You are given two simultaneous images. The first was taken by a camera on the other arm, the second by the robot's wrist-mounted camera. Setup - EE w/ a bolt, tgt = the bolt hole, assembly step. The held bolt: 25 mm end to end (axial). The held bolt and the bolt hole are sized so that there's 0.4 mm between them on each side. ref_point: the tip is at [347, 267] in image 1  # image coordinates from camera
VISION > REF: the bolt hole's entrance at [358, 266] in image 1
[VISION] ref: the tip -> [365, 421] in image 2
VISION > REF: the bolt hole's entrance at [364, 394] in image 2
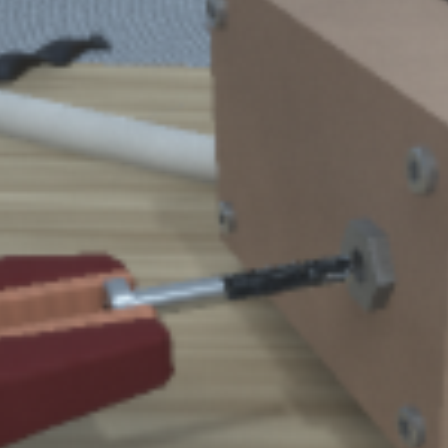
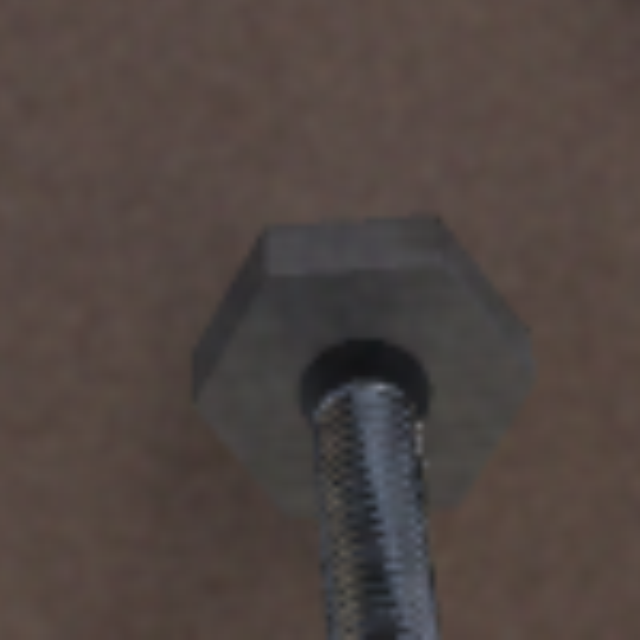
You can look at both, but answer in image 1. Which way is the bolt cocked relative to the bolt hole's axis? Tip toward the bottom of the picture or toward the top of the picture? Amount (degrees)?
0°
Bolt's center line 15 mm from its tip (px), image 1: [209, 292]
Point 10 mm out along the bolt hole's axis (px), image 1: [267, 282]
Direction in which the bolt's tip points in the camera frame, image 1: [0.90, -0.22, 0.38]
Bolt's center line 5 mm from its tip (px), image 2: [376, 553]
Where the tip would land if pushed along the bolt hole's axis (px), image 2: [362, 392]
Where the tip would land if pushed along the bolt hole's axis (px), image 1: [357, 265]
